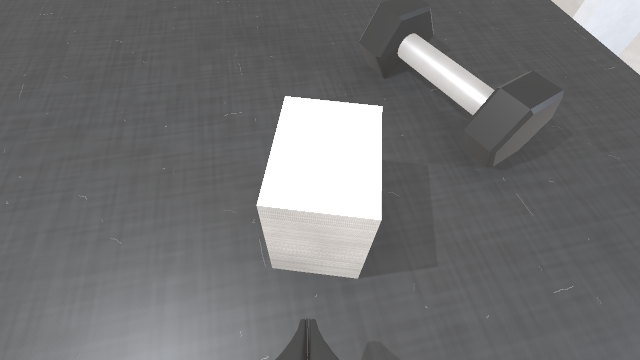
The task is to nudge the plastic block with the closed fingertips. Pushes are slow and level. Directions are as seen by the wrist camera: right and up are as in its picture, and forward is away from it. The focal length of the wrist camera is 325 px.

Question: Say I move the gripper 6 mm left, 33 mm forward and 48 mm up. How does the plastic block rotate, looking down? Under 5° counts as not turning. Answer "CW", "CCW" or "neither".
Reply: CW

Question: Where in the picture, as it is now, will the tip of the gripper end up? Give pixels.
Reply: (298, 212)

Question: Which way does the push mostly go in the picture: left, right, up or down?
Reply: up

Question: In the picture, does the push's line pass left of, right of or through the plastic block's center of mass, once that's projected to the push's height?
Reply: Left of it

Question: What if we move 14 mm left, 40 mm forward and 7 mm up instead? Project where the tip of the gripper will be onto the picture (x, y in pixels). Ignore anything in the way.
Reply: (284, 288)

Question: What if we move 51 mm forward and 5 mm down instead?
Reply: (311, 301)

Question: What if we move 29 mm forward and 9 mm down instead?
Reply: (310, 325)

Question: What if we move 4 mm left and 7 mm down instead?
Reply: (298, 353)
